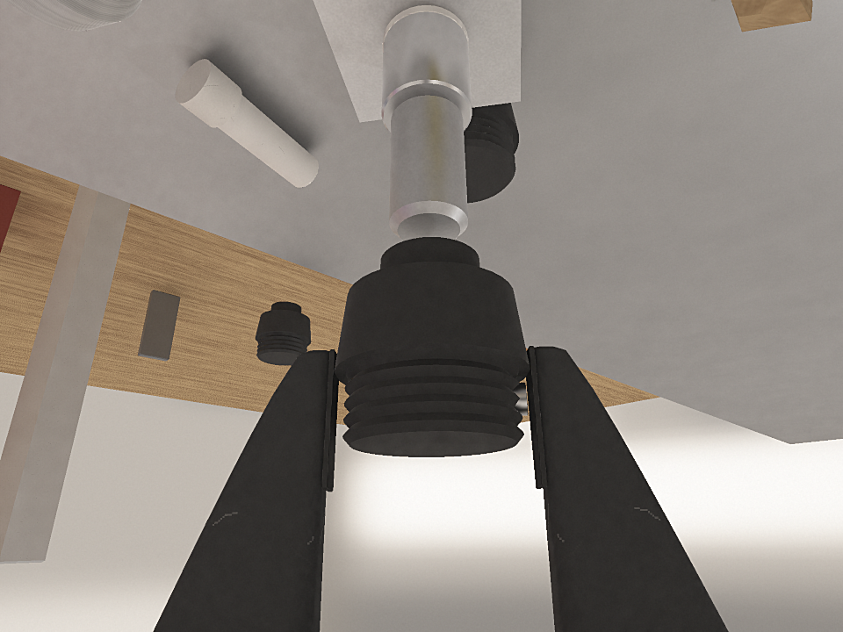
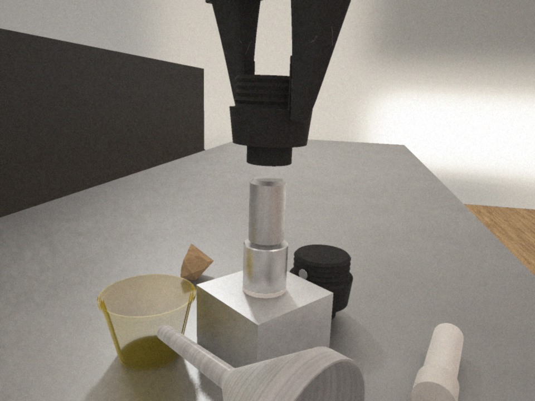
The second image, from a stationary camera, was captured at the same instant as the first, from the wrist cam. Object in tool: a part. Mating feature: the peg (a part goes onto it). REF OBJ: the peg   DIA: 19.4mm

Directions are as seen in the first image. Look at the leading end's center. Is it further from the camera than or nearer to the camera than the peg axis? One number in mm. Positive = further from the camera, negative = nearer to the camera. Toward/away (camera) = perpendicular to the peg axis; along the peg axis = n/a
0
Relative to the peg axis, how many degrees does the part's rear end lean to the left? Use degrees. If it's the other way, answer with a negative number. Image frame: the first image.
0.0
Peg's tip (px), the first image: (428, 230)
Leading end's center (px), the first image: (429, 261)
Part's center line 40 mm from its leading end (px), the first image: (433, 430)
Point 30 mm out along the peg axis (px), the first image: (431, 347)
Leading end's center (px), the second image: (269, 162)
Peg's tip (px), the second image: (268, 178)
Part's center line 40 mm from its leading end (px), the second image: (271, 83)
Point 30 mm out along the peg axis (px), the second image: (270, 120)
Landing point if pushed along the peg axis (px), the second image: (268, 178)
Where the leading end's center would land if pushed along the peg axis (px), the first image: (429, 231)
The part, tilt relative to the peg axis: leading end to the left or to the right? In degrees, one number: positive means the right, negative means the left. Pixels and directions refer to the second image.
-0.1
